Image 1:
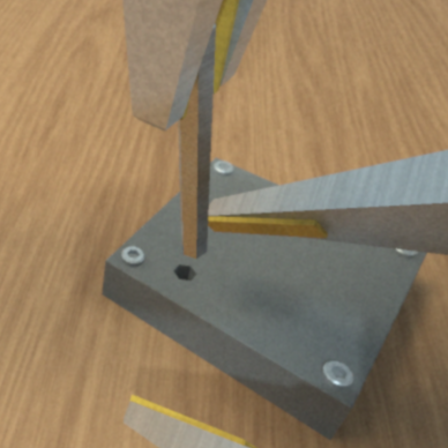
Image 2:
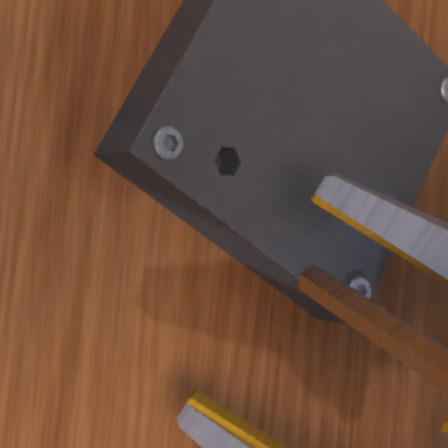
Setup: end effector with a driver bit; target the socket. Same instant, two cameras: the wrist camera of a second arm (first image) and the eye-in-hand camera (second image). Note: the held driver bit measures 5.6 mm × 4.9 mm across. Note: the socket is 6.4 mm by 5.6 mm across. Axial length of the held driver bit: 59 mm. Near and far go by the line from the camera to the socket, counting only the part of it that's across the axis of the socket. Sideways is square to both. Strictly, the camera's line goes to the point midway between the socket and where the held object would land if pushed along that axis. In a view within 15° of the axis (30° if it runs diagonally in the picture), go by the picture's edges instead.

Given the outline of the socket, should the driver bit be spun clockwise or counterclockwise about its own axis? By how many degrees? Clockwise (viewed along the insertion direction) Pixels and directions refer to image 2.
20° counterclockwise

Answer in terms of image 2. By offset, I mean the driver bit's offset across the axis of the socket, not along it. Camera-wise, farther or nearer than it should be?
Nearer

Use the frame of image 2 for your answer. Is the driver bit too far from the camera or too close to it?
Too close to the camera, by 3.4 mm.

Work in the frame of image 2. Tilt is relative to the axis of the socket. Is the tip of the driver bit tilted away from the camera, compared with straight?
Yes

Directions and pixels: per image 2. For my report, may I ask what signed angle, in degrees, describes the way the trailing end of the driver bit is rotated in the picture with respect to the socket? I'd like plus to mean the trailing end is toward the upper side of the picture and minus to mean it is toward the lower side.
-15°

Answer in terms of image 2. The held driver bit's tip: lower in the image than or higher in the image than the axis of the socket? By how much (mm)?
21.4 mm lower
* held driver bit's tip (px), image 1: (194, 248)
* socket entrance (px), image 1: (185, 272)
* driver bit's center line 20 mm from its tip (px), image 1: (194, 194)
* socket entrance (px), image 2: (227, 161)
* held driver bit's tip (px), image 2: (311, 279)
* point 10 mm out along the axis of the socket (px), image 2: (257, 159)
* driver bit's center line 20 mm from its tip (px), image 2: (372, 320)
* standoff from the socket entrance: 30.6 mm
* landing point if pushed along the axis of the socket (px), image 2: (212, 270)
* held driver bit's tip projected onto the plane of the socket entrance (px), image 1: (173, 334)

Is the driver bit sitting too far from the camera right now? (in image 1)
No
